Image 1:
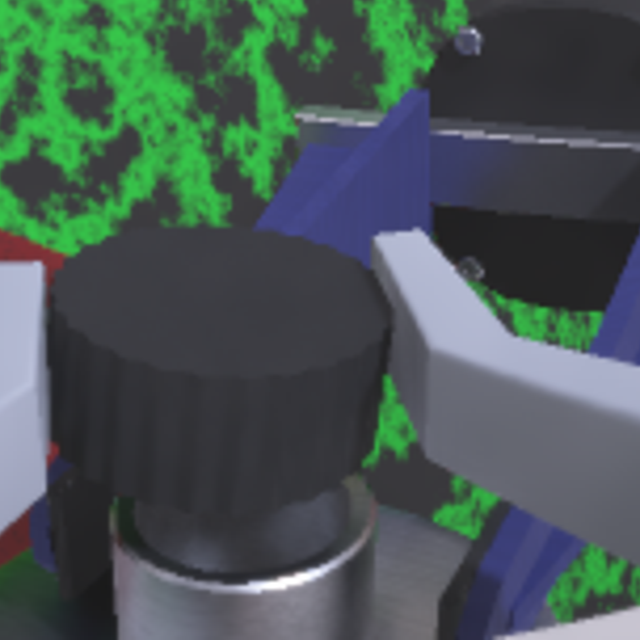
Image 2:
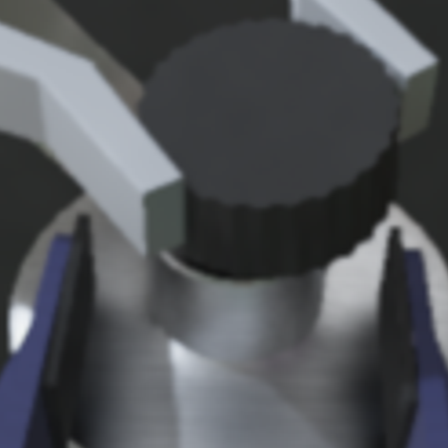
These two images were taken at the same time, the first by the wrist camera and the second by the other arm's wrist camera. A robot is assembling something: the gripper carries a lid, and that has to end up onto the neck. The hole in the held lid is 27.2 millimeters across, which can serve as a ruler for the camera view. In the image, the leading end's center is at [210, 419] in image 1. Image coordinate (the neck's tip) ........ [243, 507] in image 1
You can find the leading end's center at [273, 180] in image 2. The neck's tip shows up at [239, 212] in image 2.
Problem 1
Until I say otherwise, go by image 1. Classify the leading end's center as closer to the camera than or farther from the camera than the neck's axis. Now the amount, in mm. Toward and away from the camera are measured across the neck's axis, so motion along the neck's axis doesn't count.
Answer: Farther, 3.6 mm
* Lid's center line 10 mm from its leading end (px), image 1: [219, 333]
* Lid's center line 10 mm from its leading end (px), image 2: [269, 129]
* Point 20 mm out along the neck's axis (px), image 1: [238, 336]
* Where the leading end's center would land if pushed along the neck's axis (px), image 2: [271, 222]

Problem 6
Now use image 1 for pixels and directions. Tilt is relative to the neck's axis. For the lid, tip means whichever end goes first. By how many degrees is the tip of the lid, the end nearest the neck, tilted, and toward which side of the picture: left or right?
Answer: 6° to the left

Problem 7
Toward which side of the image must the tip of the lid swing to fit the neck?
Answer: Right
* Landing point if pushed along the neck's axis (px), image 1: [212, 488]
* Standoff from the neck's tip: 8.5 mm

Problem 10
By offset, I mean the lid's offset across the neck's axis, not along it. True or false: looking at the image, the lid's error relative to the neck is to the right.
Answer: False

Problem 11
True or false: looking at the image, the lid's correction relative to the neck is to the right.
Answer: True

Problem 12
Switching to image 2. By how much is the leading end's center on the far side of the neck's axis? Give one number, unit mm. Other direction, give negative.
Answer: -1.6

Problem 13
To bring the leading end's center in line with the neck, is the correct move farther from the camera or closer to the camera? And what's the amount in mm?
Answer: Farther, 1.6 mm

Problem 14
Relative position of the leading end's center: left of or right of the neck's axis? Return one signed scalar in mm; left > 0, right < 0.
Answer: -4.3

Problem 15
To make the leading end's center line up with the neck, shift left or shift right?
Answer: Left
